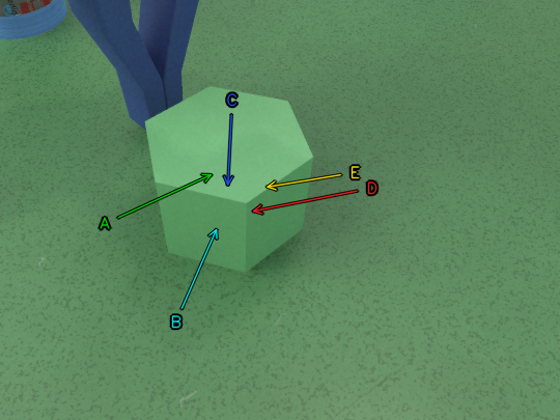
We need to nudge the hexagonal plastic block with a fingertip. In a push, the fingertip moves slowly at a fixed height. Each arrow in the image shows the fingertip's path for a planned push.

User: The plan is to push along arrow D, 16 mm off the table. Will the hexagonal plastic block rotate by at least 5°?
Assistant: Yes.
